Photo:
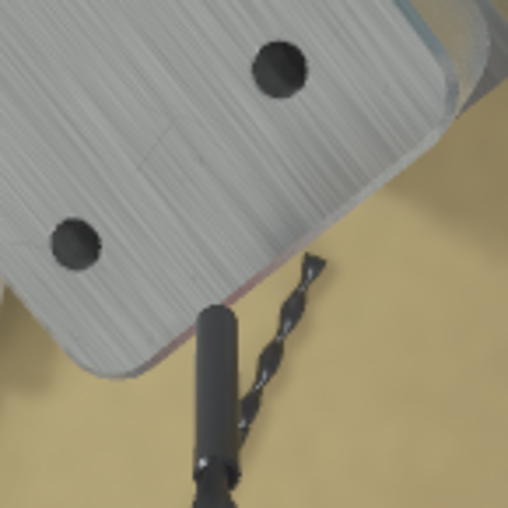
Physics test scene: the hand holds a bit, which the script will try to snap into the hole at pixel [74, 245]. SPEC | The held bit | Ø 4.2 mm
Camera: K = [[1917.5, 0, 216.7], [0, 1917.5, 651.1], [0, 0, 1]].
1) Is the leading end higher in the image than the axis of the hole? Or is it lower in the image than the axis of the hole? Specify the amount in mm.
2.5 mm lower

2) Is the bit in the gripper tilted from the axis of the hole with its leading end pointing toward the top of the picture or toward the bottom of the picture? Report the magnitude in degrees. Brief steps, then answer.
Leading end at (217, 321)
30 mm back along its center line: (216, 485)
If it were straight, that would be at (136, 421)
The difference has a component of 62.9 px toward the bottom of the picture
At about 10.9 px/mm, that's 62.9 / 10.9 = 5.8 mm
Its back end leans asin(5.8 / 30) = 11° that way, so its leading end points toward the top of the picture
Final answer: 11° up

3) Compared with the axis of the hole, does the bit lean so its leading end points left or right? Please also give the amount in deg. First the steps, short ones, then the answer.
Leading end at (217, 321)
30 mm back along its center line: (216, 485)
If it were straight, that would be at (136, 421)
The difference has a component of 76.6 px right
At about 11.26 px/mm, that's 76.6 / 11.26 = 6.8 mm
Its back end leans asin(6.8 / 30) = 13° that way, so its leading end points left
Final answer: 13° left

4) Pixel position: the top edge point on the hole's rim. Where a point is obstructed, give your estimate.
(73, 219)

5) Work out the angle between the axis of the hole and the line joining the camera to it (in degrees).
23

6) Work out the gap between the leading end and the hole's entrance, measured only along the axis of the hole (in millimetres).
15.6

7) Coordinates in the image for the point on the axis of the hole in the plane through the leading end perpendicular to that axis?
(28, 284)

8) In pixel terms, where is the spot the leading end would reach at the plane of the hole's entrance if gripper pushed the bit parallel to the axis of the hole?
(250, 280)
